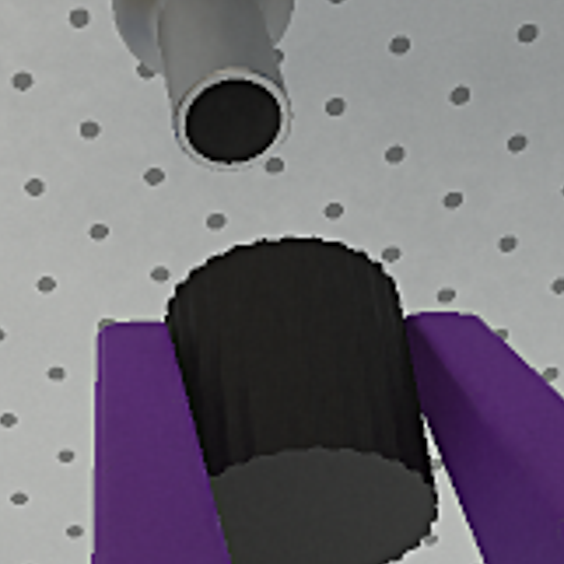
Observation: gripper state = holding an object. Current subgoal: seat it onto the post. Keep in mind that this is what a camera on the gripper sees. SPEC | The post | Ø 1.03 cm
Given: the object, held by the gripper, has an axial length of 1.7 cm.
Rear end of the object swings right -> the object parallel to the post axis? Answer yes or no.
Yes

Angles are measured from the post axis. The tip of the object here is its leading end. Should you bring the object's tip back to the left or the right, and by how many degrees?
The left, 5°

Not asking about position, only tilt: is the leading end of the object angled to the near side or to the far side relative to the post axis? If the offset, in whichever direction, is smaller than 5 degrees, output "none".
Near side

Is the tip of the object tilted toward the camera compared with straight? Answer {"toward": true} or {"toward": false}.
{"toward": true}

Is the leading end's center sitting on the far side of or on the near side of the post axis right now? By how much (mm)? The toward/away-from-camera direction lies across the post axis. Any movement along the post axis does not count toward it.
0.6 mm to the near side

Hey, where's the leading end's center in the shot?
x=281, y=314

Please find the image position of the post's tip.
x=233, y=122

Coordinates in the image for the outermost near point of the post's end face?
x=221, y=71

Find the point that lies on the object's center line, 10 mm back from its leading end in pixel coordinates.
x=295, y=429

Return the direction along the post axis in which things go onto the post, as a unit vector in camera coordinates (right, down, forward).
[-0.01, -0.58, 0.81]

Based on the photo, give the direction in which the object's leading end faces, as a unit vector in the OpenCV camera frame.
[0.00, -0.77, 0.64]

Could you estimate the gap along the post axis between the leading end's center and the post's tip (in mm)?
29.1

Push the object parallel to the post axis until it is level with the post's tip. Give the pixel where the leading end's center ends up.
x=233, y=116

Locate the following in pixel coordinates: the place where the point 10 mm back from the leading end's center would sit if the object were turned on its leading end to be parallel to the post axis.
x=302, y=404
